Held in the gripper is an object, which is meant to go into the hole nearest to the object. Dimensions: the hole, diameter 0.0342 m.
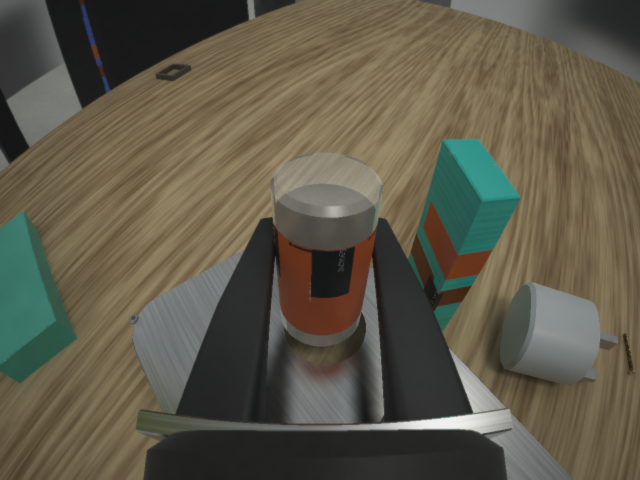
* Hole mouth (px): [325, 326]
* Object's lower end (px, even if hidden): [320, 315]
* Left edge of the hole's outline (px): [284, 325]
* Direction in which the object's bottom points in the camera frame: [-0.03, 0.73, 0.68]
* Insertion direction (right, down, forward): [0.00, 0.64, 0.77]
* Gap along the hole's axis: 4.6 mm
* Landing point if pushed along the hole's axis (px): [320, 320]
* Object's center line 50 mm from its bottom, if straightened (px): [320, 236]
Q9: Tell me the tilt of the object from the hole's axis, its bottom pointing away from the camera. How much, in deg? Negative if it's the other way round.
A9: -8
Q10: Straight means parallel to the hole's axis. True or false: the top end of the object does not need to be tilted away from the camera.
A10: True
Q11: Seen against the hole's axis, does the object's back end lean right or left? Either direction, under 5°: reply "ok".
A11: ok
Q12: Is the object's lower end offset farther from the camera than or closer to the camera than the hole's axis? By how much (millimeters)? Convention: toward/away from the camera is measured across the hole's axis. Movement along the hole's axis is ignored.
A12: Farther, 2.8 mm
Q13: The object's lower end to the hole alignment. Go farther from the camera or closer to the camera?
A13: Closer
